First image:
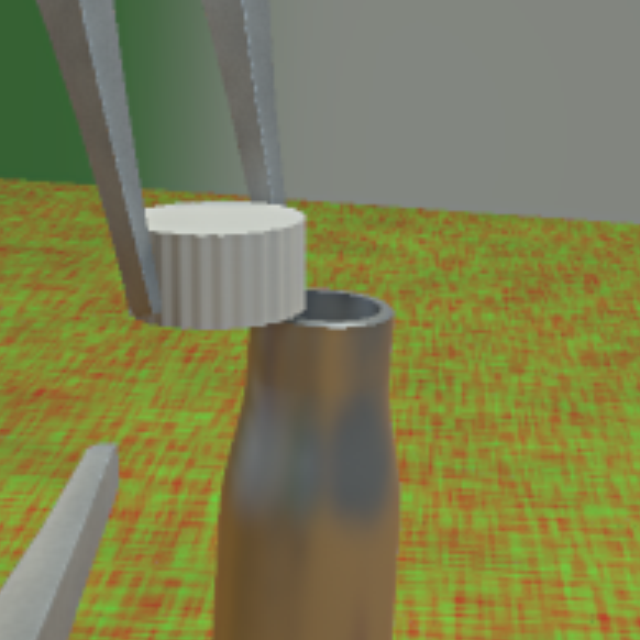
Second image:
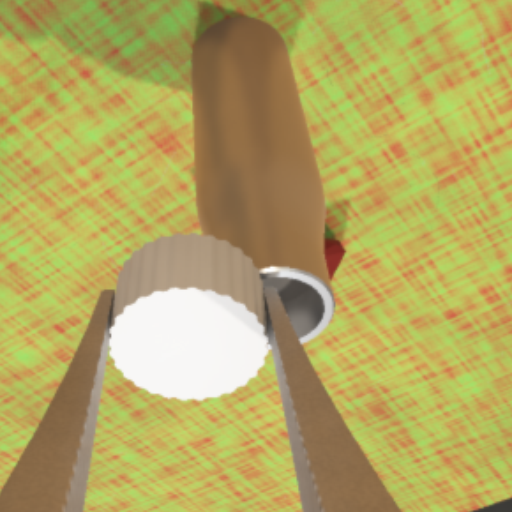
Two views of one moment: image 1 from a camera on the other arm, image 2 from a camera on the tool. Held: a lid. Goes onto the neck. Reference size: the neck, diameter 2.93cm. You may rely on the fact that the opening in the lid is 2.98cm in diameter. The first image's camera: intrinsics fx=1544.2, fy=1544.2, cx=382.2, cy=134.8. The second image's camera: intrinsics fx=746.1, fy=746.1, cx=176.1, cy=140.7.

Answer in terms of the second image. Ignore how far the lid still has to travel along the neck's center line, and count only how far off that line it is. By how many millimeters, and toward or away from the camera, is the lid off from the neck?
11.0 mm toward the camera.
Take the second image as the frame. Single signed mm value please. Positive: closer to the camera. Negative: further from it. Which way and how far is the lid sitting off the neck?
11.0
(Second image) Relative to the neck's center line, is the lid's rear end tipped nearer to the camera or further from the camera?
nearer
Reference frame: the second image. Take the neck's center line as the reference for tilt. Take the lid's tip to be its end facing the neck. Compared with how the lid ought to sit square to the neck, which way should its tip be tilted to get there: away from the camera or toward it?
Toward it
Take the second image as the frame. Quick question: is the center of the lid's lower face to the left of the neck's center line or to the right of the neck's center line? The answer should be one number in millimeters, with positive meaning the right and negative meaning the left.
-20.3
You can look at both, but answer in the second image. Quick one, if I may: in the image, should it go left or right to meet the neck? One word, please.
right
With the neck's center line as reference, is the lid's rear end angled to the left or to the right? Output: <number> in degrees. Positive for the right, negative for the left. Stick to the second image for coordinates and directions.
-2
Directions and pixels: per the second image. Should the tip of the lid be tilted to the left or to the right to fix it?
The tip should be tilted to the left.
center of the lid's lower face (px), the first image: (216, 306)
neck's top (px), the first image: (322, 305)
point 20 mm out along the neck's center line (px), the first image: (328, 208)
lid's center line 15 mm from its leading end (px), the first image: (215, 231)
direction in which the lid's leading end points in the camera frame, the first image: [0.00, 0.99, 0.14]
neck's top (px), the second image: (275, 311)
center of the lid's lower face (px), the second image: (189, 290)
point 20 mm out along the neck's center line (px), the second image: (285, 379)
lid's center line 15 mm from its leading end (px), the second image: (188, 337)
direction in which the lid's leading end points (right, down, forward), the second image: [0.04, -0.53, 0.85]
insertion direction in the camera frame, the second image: [0.00, -0.57, 0.82]
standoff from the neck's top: 1.2 mm
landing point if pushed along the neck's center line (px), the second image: (189, 286)
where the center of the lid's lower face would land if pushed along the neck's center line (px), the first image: (216, 312)
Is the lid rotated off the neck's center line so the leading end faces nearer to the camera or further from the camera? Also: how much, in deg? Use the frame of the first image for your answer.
0°
